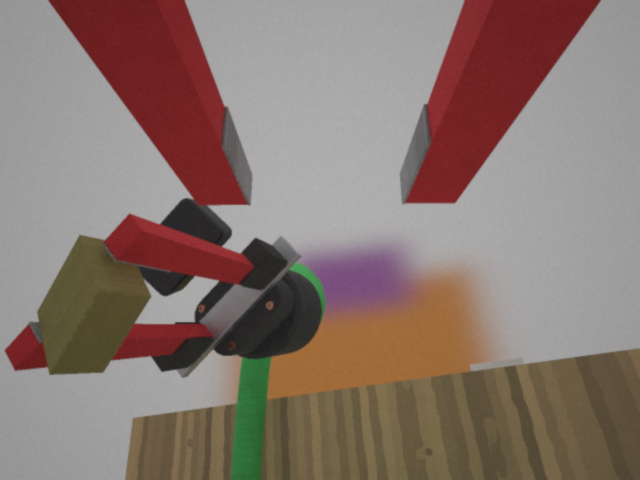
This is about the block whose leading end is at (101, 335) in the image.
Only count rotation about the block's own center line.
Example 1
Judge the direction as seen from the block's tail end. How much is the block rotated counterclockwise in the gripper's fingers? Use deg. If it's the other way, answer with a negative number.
-12
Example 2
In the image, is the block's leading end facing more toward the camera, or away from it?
toward
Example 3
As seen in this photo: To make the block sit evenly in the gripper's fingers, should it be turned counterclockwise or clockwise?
clockwise
